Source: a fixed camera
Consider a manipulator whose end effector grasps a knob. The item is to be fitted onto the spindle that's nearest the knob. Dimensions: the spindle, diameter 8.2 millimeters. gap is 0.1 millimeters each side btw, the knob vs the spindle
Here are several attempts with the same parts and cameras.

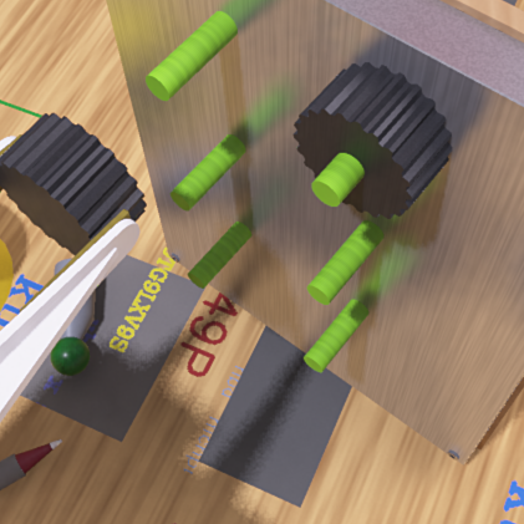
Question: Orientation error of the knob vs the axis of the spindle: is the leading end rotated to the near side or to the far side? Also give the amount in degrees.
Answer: 0°
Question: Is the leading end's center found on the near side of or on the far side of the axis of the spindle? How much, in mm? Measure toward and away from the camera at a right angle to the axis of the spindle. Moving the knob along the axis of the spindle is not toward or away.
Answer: Far side, 4.5 mm
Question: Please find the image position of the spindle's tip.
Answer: [157, 88]
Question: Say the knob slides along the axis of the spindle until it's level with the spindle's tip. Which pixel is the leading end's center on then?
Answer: [160, 102]
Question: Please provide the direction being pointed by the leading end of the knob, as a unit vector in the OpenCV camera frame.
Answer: [0.60, -0.72, 0.35]
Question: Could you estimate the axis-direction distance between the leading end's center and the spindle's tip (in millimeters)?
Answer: 25.3 mm

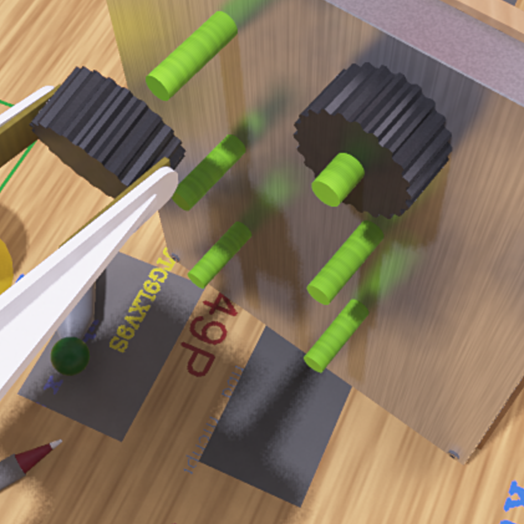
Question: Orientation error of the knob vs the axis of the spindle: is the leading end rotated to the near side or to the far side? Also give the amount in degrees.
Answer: Near side, 8°
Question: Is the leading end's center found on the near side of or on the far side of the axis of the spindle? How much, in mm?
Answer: Near side, 1.4 mm
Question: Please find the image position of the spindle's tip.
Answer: [157, 88]
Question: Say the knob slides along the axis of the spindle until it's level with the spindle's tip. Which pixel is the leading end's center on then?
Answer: [158, 86]
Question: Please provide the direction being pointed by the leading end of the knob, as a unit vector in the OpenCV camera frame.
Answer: [0.57, -0.80, 0.20]
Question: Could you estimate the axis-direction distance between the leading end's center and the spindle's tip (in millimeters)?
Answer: 10.9 mm

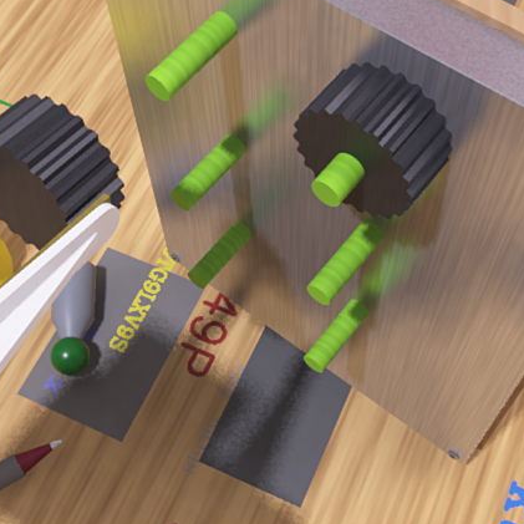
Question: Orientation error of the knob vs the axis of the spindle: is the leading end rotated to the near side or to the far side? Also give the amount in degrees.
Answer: Far side, 10°
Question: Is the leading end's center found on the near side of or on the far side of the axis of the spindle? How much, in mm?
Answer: Near side, 2.2 mm
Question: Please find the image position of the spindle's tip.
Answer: [157, 88]
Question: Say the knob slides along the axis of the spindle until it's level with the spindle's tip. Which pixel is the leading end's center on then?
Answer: [153, 78]
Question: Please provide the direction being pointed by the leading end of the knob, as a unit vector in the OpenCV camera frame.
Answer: [0.58, -0.63, 0.51]
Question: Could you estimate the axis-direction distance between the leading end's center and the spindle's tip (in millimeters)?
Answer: 30.2 mm

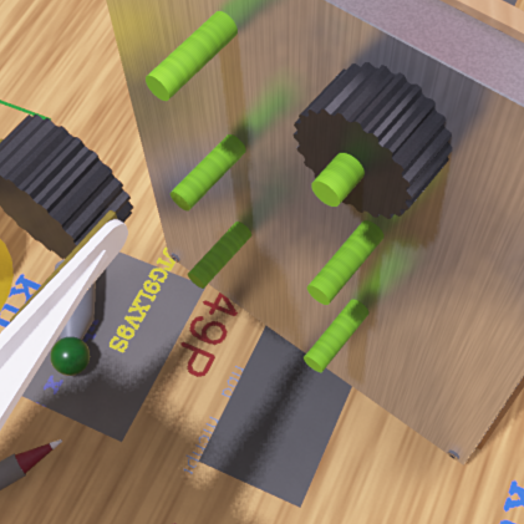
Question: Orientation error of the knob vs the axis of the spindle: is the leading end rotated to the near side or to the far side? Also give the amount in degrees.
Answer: Near side, 1°
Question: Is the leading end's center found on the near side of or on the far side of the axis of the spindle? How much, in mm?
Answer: Far side, 2.1 mm
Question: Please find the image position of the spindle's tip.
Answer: [157, 88]
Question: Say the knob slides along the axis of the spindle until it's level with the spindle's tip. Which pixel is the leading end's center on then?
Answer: [157, 93]
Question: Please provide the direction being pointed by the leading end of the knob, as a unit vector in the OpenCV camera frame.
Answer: [0.60, -0.73, 0.33]
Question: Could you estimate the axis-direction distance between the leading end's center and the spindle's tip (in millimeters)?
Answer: 29.1 mm

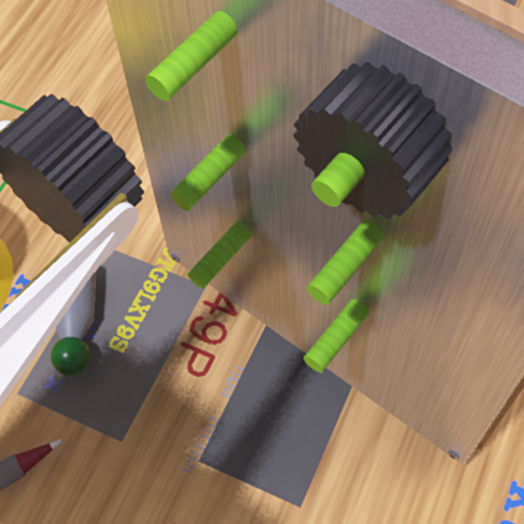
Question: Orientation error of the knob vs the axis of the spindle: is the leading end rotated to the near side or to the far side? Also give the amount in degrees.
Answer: 0°
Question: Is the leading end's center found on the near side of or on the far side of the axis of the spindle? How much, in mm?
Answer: 0.0 mm
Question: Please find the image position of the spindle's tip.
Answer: [157, 88]
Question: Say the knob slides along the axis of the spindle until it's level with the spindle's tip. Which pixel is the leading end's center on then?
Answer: [157, 88]
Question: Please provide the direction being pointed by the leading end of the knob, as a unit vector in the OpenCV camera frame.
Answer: [0.63, -0.69, 0.36]
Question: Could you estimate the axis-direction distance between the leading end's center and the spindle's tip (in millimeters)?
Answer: 24.4 mm

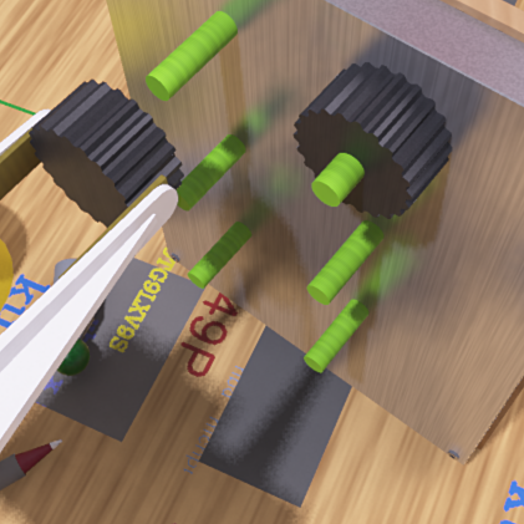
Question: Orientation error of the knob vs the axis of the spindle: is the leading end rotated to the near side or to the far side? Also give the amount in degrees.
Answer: Far side, 1°
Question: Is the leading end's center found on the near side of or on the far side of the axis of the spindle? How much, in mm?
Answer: Near side, 2.4 mm
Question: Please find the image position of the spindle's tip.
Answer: [157, 88]
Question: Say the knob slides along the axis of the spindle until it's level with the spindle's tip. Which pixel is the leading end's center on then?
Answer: [171, 97]
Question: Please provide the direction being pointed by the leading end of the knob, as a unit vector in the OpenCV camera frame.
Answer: [0.62, -0.69, 0.38]
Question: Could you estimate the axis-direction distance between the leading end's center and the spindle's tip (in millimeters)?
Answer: 15.3 mm

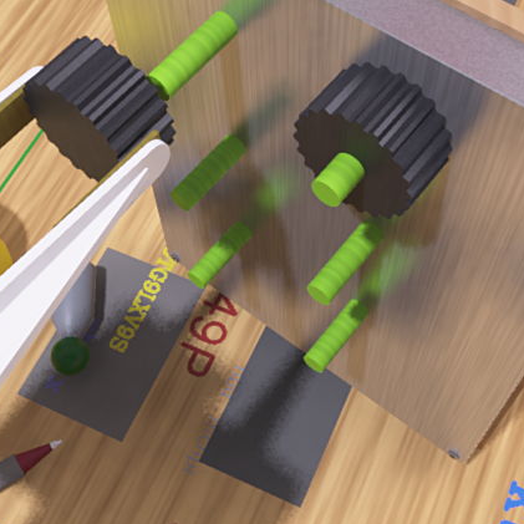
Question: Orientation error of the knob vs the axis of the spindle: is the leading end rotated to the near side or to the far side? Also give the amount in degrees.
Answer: 0°
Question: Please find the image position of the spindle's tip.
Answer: [157, 88]
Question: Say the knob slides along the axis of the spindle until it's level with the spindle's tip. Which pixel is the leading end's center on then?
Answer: [145, 73]
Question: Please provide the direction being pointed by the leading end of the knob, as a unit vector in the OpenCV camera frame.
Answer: [0.63, -0.69, 0.36]
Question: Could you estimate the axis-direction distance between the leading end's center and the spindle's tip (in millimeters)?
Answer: 8.1 mm

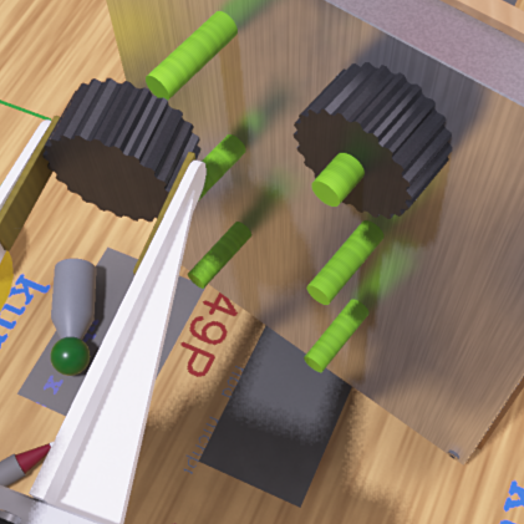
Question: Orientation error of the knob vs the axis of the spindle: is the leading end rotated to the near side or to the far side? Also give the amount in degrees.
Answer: Far side, 10°
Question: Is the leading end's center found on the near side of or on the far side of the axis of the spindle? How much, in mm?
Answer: Near side, 0.4 mm
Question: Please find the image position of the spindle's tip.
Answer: [157, 88]
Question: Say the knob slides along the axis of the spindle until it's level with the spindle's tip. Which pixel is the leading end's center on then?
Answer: [166, 97]
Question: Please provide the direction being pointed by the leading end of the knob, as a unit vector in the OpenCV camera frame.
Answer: [0.34, -0.84, 0.43]
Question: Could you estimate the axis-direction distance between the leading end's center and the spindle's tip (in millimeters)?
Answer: 11.3 mm
